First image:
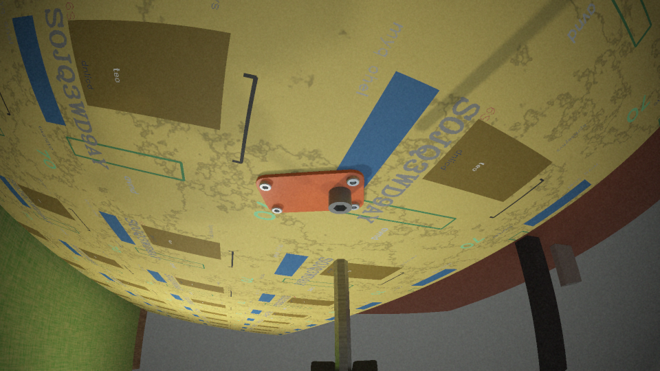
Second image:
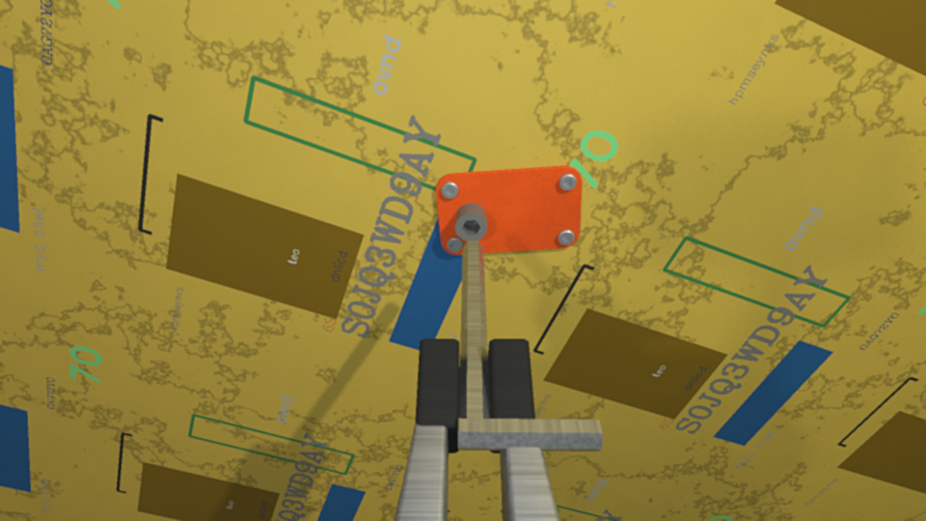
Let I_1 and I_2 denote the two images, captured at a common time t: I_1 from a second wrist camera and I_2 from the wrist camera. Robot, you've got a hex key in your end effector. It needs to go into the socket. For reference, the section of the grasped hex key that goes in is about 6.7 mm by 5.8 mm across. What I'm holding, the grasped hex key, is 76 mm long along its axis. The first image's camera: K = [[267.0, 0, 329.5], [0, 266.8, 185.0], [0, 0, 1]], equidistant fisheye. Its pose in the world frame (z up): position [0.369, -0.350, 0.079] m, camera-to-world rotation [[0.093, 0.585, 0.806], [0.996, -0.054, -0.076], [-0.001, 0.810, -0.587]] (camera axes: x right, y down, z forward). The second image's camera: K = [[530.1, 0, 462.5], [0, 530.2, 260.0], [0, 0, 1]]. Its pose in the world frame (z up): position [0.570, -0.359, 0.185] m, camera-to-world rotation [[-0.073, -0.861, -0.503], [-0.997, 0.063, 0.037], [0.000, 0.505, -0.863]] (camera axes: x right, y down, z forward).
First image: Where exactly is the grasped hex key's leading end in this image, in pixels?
[340, 260]

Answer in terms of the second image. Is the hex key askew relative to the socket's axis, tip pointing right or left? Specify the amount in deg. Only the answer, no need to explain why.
1° right

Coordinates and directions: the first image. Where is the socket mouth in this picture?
[340, 208]

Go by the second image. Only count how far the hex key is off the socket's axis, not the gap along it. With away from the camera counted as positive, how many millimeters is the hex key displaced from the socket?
-5.7 mm

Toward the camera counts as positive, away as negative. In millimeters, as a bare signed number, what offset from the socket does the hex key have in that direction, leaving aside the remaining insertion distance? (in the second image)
5.7

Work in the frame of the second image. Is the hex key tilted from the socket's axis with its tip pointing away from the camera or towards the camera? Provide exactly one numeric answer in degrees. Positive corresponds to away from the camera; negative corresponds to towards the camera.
-3

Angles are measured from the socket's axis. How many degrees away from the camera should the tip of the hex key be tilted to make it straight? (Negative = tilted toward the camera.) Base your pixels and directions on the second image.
3°

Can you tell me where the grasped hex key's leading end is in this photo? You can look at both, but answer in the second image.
[473, 247]

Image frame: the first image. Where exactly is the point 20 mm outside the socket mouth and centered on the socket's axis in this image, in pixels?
[340, 245]

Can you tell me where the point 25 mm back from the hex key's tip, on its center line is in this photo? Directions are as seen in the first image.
[342, 312]

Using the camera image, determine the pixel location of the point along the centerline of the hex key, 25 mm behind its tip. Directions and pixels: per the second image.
[473, 294]

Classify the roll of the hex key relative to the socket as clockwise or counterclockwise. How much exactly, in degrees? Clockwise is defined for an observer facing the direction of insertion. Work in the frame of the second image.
4° clockwise

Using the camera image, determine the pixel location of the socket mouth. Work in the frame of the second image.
[471, 227]

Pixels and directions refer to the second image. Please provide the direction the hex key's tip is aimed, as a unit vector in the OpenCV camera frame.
[0.01, -0.55, 0.84]

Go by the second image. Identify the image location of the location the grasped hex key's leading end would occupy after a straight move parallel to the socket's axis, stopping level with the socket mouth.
[471, 213]

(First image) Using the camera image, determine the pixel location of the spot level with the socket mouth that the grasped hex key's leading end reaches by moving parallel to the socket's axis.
[339, 213]
